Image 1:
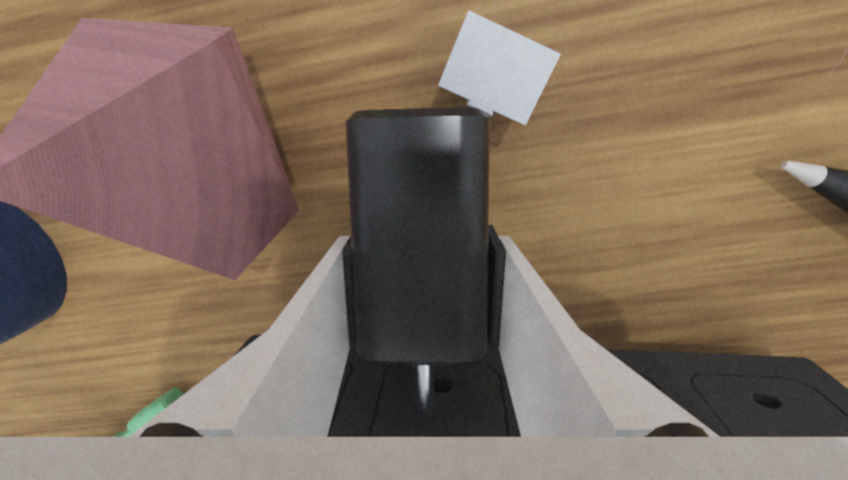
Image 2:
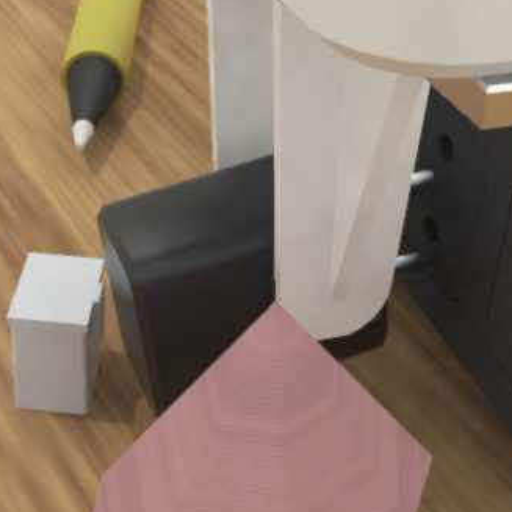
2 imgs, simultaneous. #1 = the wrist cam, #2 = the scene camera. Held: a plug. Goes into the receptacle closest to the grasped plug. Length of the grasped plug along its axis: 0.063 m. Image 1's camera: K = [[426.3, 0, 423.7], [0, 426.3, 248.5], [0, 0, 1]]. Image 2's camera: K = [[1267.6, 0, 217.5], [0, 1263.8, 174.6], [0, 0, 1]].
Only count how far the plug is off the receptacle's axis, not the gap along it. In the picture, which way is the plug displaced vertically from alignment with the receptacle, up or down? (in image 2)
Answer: Down
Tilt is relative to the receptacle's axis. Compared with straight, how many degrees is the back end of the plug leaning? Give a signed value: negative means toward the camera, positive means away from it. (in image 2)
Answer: +5°
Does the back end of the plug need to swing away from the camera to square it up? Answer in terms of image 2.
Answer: No
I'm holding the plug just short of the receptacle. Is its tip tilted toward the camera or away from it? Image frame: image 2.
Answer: Toward the camera.
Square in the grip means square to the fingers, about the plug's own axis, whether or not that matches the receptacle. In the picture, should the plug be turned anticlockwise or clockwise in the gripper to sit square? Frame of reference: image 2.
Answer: anticlockwise
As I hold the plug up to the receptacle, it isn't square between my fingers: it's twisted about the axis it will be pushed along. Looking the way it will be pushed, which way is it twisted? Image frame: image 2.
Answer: Clockwise
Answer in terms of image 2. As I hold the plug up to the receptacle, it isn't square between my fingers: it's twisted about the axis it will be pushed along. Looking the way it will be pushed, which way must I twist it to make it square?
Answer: Counterclockwise
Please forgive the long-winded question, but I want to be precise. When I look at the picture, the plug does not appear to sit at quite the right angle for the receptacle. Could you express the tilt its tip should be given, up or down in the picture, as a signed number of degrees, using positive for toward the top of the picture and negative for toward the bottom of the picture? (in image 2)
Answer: -9°
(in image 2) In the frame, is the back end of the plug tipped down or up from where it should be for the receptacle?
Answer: down
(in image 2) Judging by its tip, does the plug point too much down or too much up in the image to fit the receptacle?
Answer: up
